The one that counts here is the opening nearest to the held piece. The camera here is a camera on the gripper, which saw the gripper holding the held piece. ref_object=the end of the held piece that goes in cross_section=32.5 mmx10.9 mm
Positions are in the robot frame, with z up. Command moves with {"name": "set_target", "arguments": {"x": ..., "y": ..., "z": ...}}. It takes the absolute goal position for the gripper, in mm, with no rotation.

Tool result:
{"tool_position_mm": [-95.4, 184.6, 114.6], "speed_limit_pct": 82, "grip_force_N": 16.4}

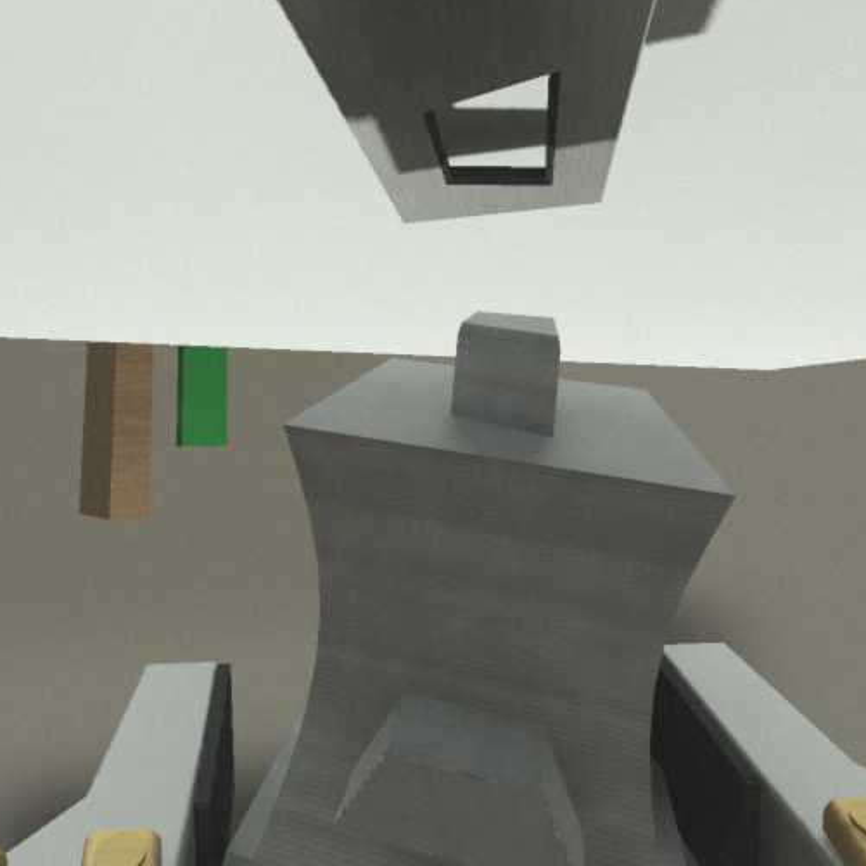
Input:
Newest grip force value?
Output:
16.4 N

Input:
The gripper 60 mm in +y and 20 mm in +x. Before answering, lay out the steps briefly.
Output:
Now at [-95.4, 184.6, 114.6]
Move by [20.0, 60.0, 0.0]
x: -95.4 + 20.0 = -75.4
y: 184.6 + 60.0 = 244.6
z: 114.6 + 0.0 = 114.6
=> {"name": "set_target", "arguments": {"x": -75.4, "y": 244.6, "z": 114.6}}
